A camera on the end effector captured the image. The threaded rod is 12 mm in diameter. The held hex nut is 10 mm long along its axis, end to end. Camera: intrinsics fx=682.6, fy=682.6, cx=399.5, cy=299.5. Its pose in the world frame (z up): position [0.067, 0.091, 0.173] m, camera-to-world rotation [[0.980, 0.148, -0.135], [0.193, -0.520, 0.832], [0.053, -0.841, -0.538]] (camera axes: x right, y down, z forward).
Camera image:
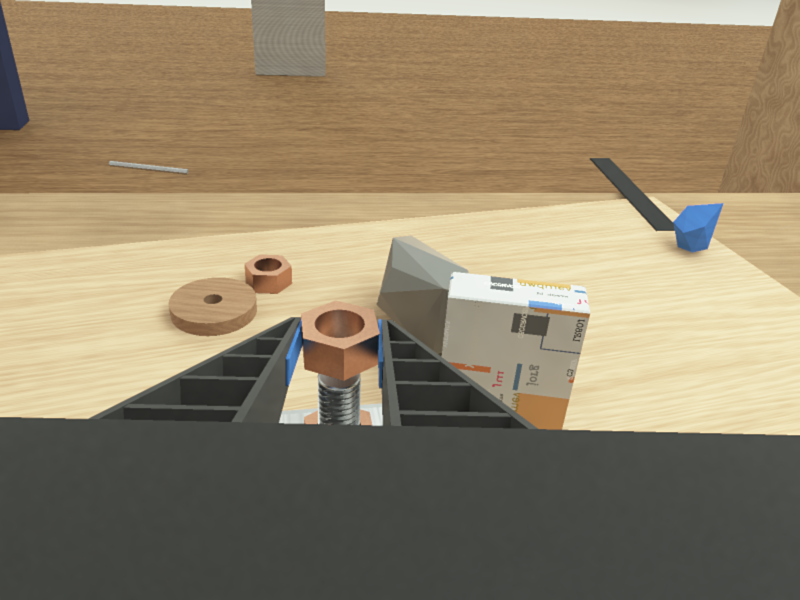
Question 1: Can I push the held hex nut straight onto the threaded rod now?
Yes. It's lined up and straight, so push it straight on.

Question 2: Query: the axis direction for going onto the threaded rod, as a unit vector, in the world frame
[0.00, 0.00, -1.00]

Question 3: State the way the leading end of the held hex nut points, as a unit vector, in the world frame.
[0.00, 0.00, -1.00]

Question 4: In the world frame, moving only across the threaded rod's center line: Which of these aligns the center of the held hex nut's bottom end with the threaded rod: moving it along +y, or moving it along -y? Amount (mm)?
-y, 0.4 mm
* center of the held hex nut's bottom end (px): x=339, y=355
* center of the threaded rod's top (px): x=339, y=374
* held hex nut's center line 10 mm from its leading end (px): x=339, y=324
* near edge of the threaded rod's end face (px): x=339, y=388
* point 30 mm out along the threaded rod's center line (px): x=340, y=279
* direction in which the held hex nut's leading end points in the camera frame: [-0.05, 0.84, 0.54]
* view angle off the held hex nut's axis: 53 degrees
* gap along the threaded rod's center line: 6.4 mm
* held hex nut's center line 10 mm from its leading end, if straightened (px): x=339, y=324
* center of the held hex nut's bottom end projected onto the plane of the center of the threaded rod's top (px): x=339, y=373
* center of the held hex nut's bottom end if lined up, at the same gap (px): x=339, y=356
